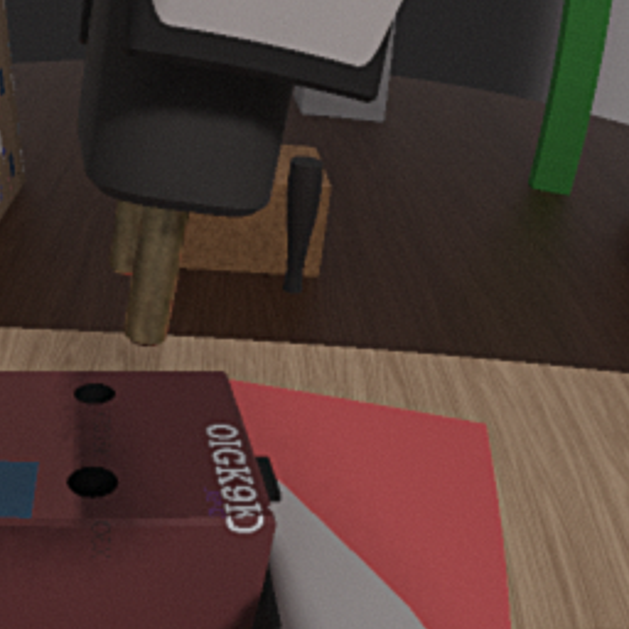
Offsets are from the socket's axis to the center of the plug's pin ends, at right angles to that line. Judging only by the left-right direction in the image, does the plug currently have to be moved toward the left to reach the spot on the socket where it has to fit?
Yes
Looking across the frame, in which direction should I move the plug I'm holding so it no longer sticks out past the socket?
To the left.
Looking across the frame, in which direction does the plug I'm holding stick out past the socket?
To the right.
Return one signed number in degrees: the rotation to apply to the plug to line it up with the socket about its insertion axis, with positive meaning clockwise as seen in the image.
4
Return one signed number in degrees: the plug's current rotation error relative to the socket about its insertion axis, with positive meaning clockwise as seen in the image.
-4
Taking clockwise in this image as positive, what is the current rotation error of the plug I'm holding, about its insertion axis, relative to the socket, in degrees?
-4°
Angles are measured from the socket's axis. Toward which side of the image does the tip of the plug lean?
Left
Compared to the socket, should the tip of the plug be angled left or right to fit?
Right.
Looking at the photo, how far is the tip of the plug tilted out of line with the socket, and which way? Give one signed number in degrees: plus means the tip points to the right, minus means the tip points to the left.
-7°
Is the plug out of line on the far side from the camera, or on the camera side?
On the far side from the camera, 3 mm.
